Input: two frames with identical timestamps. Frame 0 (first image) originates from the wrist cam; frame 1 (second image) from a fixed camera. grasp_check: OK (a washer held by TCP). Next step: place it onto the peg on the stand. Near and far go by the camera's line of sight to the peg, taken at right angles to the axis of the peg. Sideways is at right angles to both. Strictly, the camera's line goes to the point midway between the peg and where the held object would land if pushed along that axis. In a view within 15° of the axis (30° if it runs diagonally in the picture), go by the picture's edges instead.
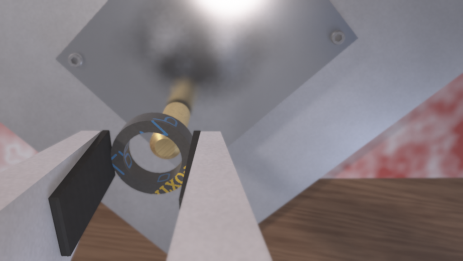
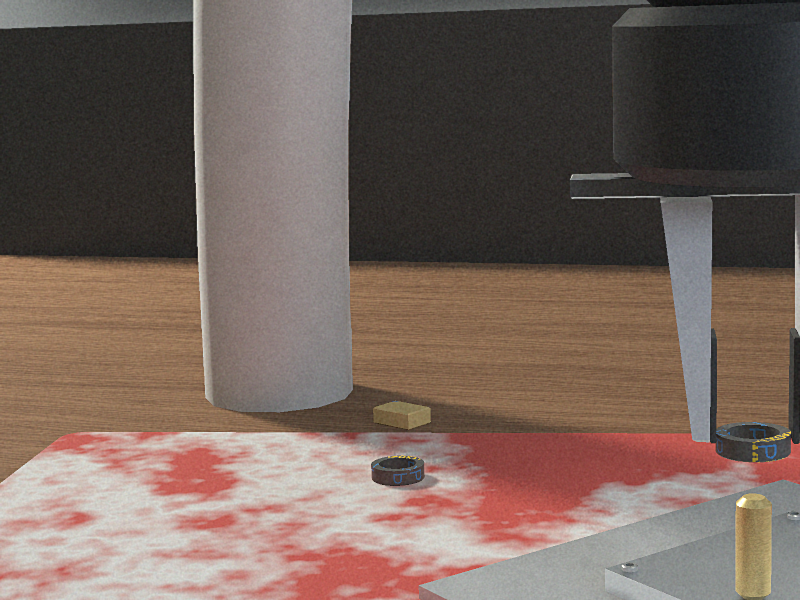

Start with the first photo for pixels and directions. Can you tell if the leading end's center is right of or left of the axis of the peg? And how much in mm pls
left, 2.0 mm
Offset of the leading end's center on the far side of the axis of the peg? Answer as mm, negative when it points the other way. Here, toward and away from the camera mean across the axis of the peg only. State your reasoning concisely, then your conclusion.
The first photo: leading end at (157, 148), peg at (164, 147)
The second photo: leading end at (753, 452), peg at (753, 496)
Let g be the gap along the axis, d the offset away from the first photo's camera, and s the offset to the right in the first photo
s ≈ -2.0 mm
In the first photo it looks 1.0 mm out along the axis: 0.47 g + 0.88 d + 0.02 s = 1.0
In the second photo it looks 13.1 mm out along the axis: 0.95 g - 0.29 d - 0.1 s = 13.1
Solving: g = 12.0 mm, d = -5.2 mm
Final answer: -5.2
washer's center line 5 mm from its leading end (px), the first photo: (153, 157)
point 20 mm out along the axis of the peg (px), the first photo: (152, 181)
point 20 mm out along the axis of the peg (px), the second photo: (754, 430)
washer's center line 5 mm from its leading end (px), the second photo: (753, 435)
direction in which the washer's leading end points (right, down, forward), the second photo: [0.04, 0.98, 0.18]
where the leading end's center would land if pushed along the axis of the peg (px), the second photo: (752, 490)
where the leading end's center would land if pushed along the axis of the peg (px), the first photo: (164, 131)
